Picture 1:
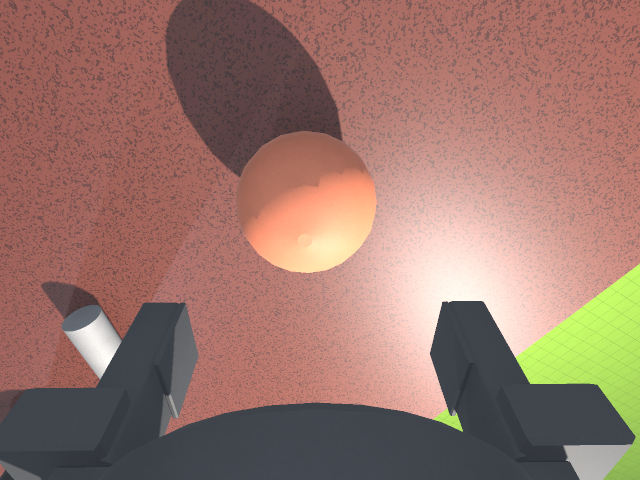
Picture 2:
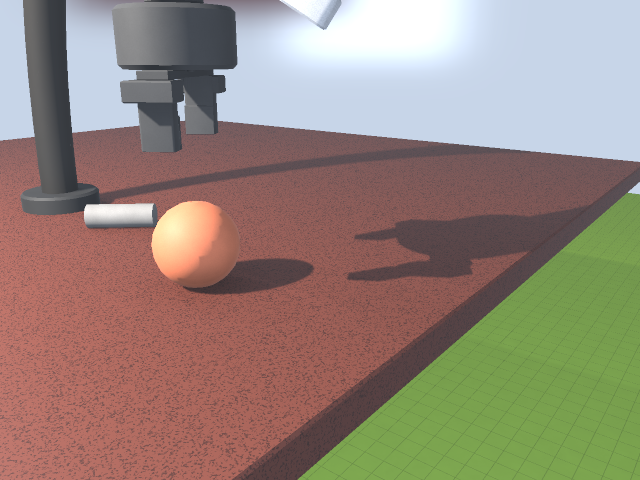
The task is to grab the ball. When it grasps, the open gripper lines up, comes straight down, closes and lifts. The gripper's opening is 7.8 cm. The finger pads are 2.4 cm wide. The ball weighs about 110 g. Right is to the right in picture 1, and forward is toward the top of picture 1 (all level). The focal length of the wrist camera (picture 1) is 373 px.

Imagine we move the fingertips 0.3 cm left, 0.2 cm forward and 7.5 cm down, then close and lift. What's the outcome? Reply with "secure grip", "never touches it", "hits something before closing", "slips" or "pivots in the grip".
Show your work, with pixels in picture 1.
Open fingertips: (226, 212) and (387, 212)
Their height above the table: 4.3 cm
Way in: clear.
The fingers overlap it by 2.6 cm from their tips.
Width at the pads: 6.6 cm
Once gripped, the pads press on it about 10° from head-on.
Weight: about 110 g
Center of mass: (306, 203), 0.1 cm horizontally from the middle of where it's gripped
The pads can hold that.
Answer: secure grip

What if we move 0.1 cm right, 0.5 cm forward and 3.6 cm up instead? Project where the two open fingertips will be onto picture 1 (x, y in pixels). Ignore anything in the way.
(150, 430) and (486, 427)

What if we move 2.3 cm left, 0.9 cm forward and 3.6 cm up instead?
(36, 420) and (383, 417)

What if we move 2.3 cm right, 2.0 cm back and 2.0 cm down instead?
(275, 327) and (471, 326)

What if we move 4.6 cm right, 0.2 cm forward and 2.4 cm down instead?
(334, 276) and (542, 275)
